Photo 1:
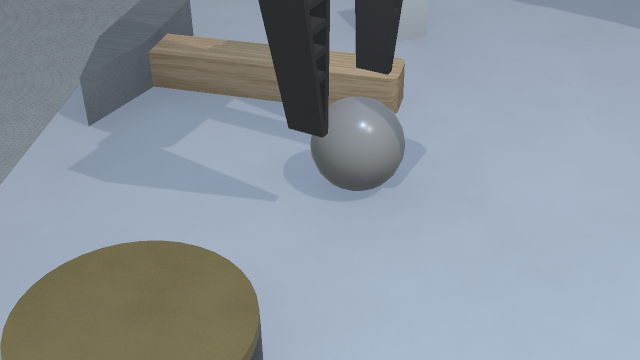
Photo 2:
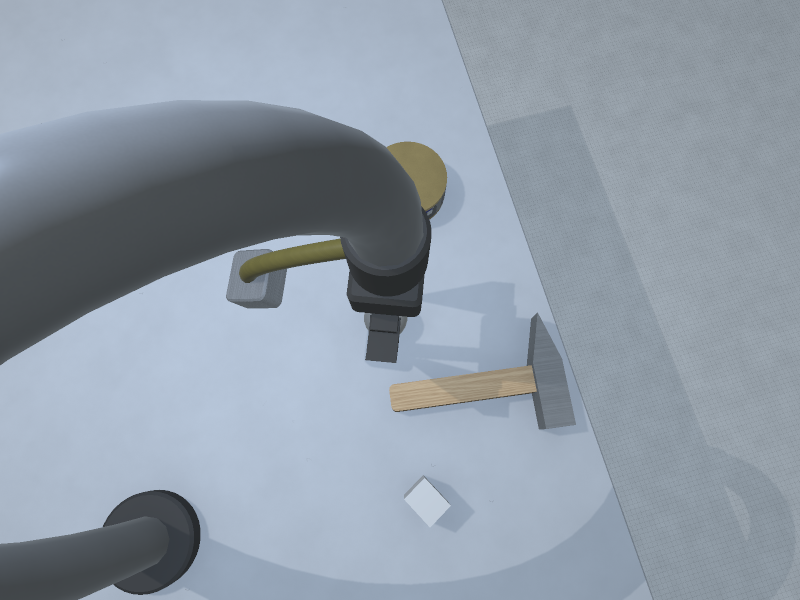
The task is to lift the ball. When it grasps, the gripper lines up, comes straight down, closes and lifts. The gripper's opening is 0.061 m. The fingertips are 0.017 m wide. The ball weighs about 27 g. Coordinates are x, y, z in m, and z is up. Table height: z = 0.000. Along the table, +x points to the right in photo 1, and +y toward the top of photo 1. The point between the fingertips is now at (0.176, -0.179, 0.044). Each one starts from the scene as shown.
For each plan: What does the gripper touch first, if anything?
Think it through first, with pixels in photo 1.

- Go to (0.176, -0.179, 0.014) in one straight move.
Path of the gripper's tip: (342, 98) to (342, 154)
Height above the table: 0.044 m to 0.014 m
Nothing is in the way.
Answer: Nothing

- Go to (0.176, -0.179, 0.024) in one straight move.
Path of the gripper's tip: (342, 98) to (342, 135)
Height above the table: 0.044 m to 0.024 m
Nothing is in the way.
Answer: Nothing
